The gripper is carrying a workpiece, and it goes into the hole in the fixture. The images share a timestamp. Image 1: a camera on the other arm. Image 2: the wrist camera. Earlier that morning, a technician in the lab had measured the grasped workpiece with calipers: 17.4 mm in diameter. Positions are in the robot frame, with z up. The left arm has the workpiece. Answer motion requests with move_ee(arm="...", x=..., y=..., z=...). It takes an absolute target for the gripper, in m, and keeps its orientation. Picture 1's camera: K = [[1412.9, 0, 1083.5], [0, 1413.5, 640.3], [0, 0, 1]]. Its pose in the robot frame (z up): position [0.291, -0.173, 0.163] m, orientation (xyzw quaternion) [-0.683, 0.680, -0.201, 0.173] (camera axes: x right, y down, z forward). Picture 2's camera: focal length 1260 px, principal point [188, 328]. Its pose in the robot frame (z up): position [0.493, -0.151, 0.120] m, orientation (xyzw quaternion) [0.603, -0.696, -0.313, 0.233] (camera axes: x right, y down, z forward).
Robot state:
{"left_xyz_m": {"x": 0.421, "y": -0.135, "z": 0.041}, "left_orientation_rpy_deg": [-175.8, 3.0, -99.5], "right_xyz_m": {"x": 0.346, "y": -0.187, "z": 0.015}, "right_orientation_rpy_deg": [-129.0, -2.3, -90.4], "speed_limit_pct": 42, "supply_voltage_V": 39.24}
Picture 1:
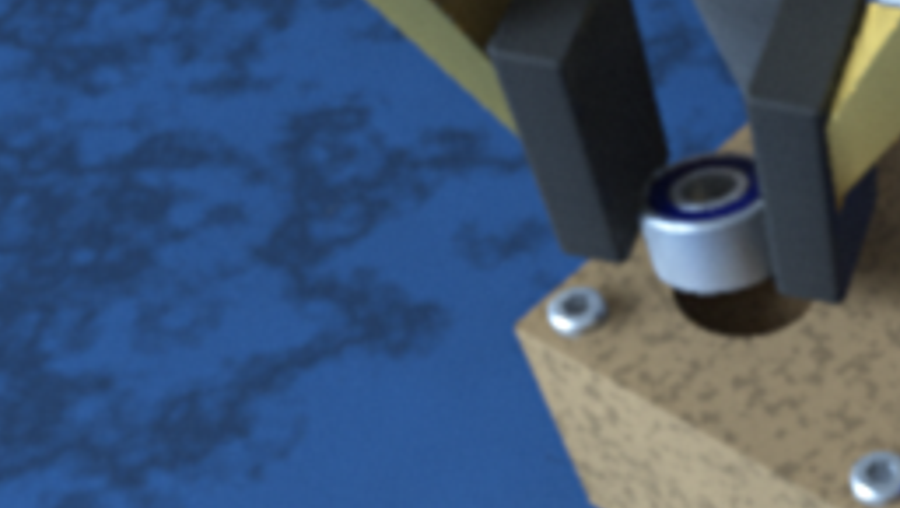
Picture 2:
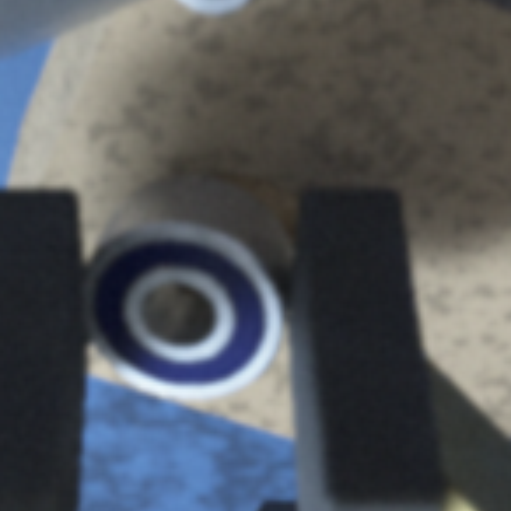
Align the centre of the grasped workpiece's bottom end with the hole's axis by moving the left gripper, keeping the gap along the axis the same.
move_ee(arm="left", x=0.419, y=-0.137, z=0.041)

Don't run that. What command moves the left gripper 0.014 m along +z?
move_ee(arm="left", x=0.421, y=-0.135, z=0.055)
